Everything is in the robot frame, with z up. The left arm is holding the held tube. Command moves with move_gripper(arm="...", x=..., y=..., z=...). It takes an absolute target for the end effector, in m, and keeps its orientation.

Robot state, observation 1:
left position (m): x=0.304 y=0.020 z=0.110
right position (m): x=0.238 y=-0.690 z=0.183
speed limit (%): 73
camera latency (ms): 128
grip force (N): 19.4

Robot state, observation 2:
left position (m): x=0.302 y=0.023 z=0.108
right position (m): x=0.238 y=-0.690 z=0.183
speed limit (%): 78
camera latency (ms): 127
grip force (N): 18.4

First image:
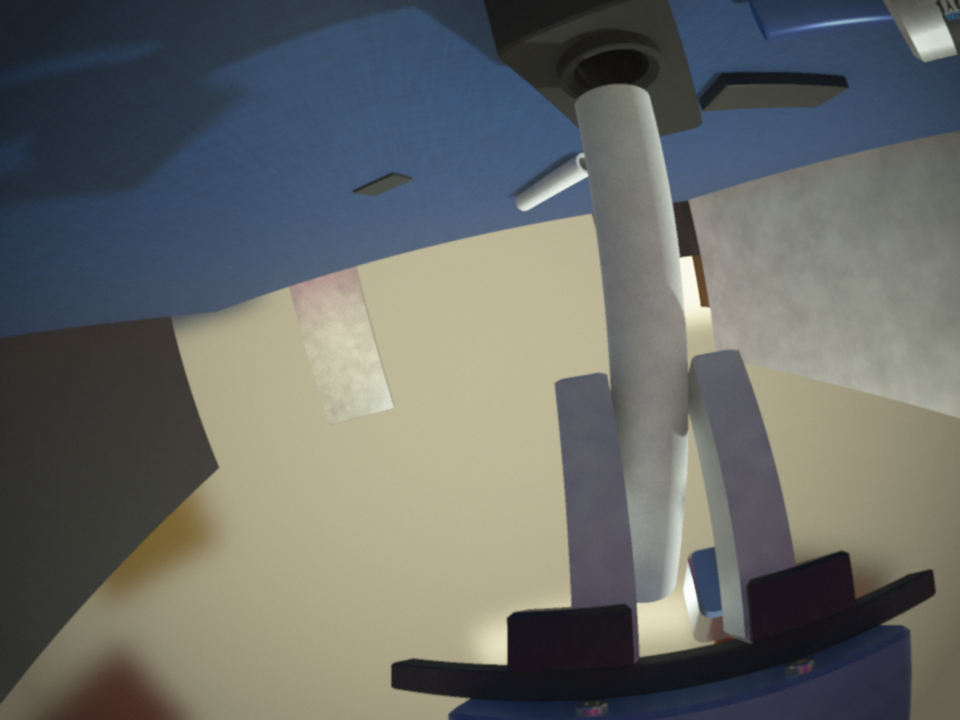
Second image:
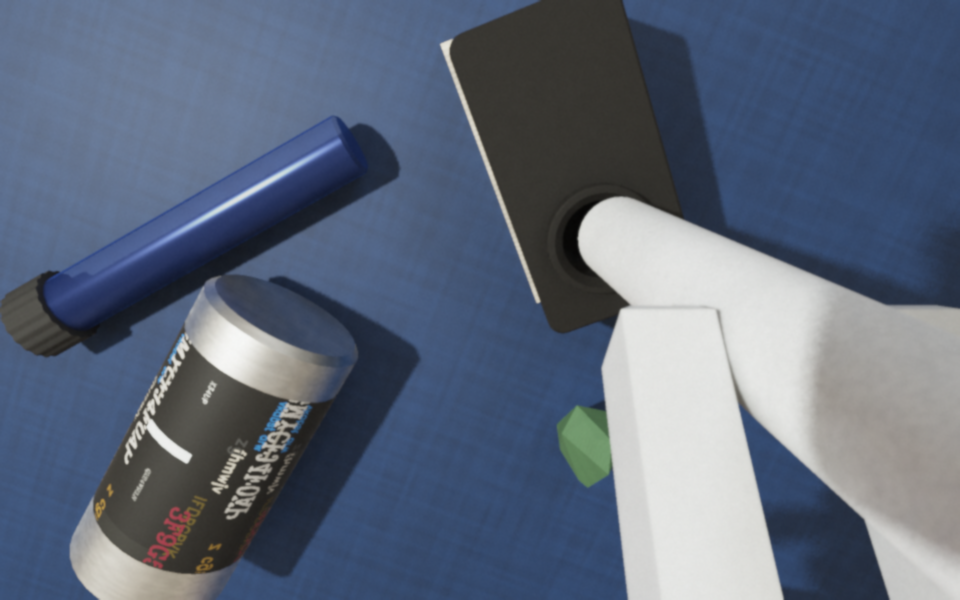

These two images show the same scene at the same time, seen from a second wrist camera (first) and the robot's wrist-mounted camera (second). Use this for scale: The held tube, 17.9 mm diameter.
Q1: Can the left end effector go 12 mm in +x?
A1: move_gripper(arm="left", x=0.314, y=0.023, z=0.108)
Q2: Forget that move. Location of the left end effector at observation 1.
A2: x=0.304 y=0.020 z=0.110
